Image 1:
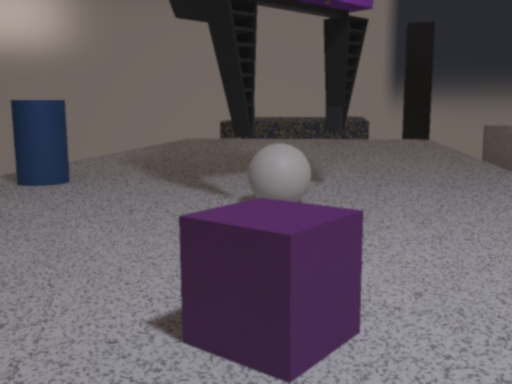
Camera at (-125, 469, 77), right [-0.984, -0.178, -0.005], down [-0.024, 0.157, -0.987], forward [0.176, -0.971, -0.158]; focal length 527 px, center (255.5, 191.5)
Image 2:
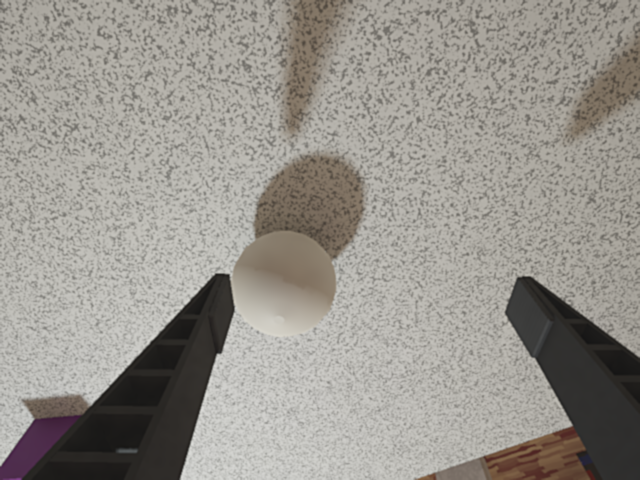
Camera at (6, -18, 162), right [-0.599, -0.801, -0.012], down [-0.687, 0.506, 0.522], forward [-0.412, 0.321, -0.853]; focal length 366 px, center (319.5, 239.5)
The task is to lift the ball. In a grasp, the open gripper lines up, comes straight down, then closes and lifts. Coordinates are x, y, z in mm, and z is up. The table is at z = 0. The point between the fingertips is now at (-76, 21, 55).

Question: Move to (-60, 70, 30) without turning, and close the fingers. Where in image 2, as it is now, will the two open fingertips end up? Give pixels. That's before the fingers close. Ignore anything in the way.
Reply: (143, 284) and (369, 286)

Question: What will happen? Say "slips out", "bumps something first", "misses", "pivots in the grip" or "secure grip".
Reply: secure grip
